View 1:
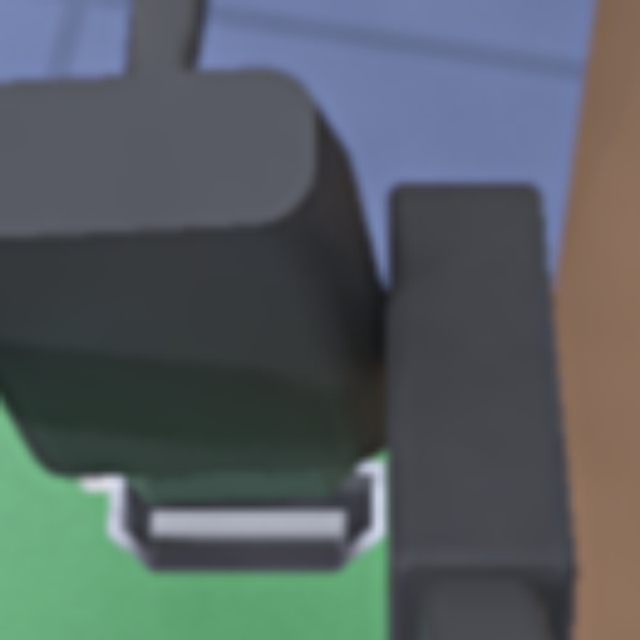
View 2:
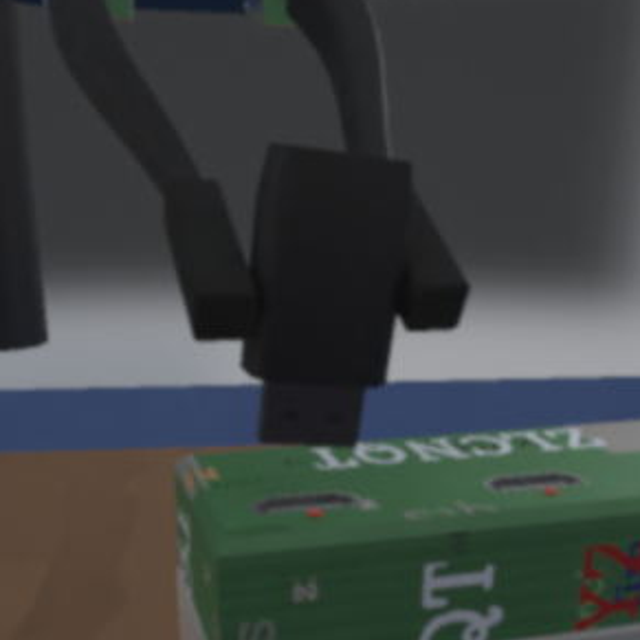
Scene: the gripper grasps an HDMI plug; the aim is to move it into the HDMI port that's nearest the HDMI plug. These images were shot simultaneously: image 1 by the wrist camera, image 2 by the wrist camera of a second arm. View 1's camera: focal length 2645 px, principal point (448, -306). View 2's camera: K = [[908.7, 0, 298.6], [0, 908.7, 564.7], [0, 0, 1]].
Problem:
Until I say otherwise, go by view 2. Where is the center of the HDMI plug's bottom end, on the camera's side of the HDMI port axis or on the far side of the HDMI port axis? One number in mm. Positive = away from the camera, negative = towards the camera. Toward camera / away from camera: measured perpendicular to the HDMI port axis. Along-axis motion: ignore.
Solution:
0.1
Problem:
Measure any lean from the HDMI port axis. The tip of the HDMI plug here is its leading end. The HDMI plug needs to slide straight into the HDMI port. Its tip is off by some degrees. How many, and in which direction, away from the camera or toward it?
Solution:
1.6 degrees, toward the camera.
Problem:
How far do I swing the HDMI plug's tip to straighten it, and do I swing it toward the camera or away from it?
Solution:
1.6°, away from the camera
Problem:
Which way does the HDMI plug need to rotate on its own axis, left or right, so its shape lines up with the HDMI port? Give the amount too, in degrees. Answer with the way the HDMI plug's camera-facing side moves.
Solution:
0.0°
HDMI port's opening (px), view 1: (247, 517)
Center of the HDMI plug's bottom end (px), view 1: (242, 461)
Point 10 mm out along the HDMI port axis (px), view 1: (241, 454)
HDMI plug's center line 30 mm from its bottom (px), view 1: (143, 224)
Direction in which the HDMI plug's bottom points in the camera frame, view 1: [0.09, 0.60, 0.80]
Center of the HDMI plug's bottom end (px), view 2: (305, 441)
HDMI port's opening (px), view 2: (305, 502)
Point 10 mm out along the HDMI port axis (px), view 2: (305, 435)
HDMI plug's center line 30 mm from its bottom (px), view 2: (333, 215)
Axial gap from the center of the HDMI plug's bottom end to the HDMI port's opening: 9.0 mm
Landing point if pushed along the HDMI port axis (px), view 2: (304, 501)
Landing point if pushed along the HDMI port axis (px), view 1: (247, 518)
